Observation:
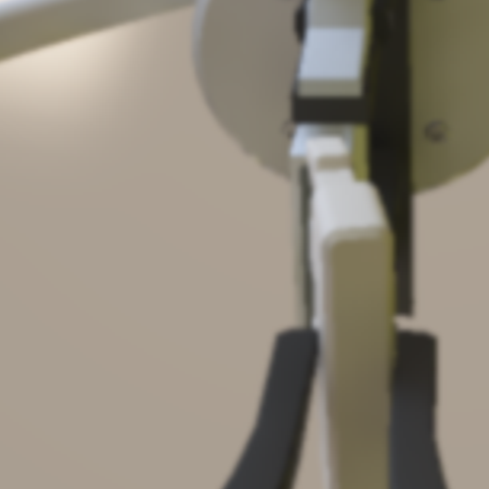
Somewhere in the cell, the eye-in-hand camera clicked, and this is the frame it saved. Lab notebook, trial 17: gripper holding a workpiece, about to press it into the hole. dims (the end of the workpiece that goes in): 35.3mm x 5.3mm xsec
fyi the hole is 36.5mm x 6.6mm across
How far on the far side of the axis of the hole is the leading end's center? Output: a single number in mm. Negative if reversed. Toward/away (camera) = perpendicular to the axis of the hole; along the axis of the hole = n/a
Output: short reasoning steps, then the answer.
Leading end at (327, 238), hole at (324, 269)
Gap along the axis ≈ 4.4 mm
Pushed straight in, it lands at (330, 222)
Its miss has a component of 46.6 px closer to the camera
Scale that way ≈ 5.67 px/mm
Offset = 46.6 / 5.67 = 8.2 mm
=> -8.2

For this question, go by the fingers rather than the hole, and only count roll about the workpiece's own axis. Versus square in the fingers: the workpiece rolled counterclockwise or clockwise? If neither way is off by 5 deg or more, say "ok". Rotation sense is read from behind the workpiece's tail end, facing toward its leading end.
ok

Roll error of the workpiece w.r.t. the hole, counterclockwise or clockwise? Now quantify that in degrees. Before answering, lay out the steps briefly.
Across its leading end, its midline runs from (309, 240) to (345, 237)
Matched to the hole, that would run from (309, 240) to (345, 237)
So it's rolled about 0°
=> 0 deg

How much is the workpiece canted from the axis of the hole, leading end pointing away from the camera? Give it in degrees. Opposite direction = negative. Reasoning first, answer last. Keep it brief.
Leading end at (327, 238)
30 mm back along its center line: (351, 342)
If it were straight, that would be at (302, 369)
The difference has a component of 31.4 px closer to the camera
At about 6.72 px/mm, that's 31.4 / 6.72 = 4.7 mm
Its tail end leans asin(4.7 / 30) = 9° that way, so its leading end points farther from the camera
=> 9

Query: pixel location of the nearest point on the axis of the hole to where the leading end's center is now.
(320, 285)
